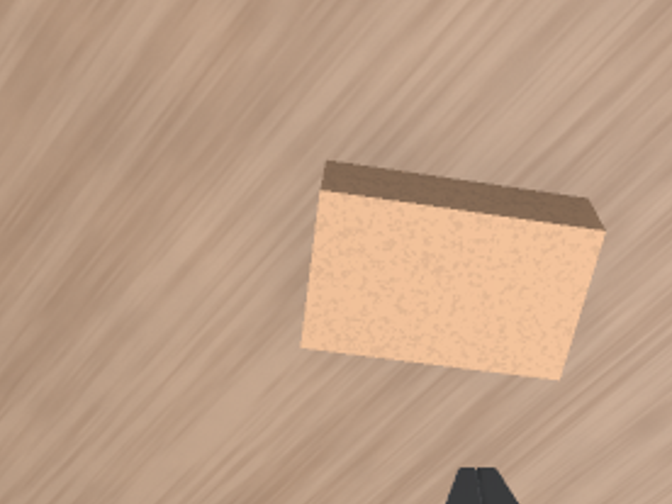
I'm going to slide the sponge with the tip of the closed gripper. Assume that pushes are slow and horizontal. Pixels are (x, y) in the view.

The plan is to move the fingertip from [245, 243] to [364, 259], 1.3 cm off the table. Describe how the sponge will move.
It slides along with almost no turn.
